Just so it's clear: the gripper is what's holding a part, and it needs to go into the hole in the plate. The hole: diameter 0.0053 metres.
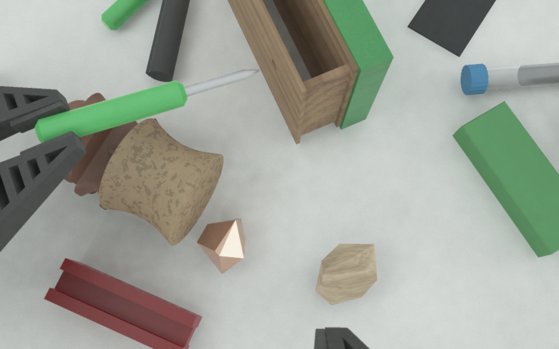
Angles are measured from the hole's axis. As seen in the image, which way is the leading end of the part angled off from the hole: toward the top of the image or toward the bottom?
bottom
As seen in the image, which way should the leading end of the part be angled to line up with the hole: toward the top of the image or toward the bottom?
top
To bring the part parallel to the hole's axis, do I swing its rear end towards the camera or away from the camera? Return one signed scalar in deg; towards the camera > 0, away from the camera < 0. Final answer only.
-4
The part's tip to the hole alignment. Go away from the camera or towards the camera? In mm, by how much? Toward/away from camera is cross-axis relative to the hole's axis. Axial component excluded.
Can't tell exactly from this view: probably between 15 mm away and 25 mm away. A closer look or another angle would help.
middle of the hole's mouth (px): (274, 64)
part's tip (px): (259, 70)
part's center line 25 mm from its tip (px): (198, 87)
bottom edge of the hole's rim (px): (276, 70)
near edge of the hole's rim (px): (275, 64)
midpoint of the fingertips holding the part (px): (71, 121)
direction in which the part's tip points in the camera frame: [0.93, -0.31, 0.19]
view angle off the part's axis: 77°
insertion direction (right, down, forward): [0.91, -0.39, 0.11]
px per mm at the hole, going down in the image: 2.4
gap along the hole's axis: 9 mm
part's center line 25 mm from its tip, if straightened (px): (200, 93)
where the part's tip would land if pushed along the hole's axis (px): (280, 61)
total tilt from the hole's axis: 7°
